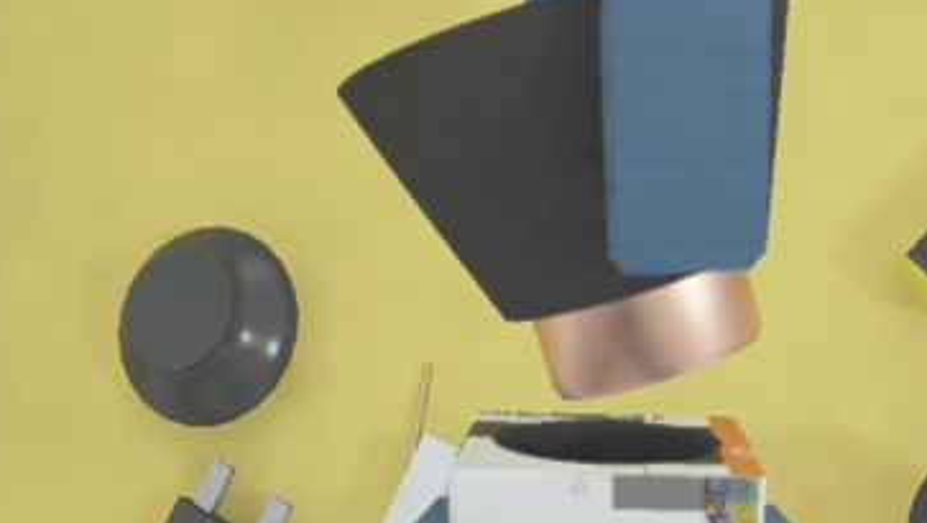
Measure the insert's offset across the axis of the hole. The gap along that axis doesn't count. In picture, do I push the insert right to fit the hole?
No
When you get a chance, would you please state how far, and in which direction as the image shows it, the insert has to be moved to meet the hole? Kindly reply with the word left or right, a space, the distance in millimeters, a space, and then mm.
left 6.6 mm
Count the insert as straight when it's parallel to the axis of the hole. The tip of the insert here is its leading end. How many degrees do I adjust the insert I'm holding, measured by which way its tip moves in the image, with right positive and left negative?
-18°
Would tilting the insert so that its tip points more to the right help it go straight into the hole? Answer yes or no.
no
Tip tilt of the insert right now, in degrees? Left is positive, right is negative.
-18°
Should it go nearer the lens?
No
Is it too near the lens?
Yes
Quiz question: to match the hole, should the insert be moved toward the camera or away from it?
Away from it
